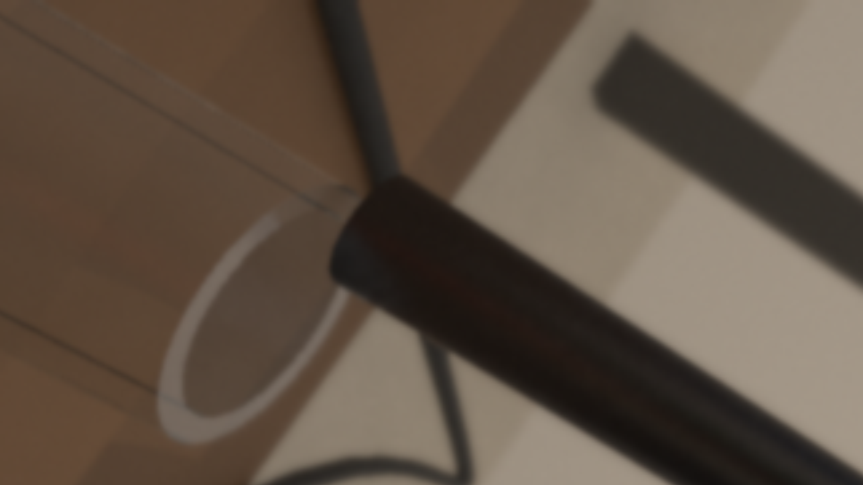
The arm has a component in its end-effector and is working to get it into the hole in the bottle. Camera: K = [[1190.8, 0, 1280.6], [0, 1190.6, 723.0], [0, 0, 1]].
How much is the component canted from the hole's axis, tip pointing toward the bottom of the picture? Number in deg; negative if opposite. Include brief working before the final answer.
Tip at (373, 230)
20 mm back along its center line: (688, 428)
If it were straight, that would be at (693, 421)
The difference has a component of 8.7 px toward the bottom of the picture
At about 14.77 px/mm, that's 8.7 / 14.77 = 0.6 mm
Its rear end leans asin(0.6 / 20) = 2° that way, so its tip points toward the top of the picture
Answer: -2
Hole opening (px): (270, 315)
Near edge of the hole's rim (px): (216, 292)
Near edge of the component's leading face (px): (351, 213)
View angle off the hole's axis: 71 degrees
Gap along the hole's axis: 1.5 mm
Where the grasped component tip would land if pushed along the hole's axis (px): (346, 214)
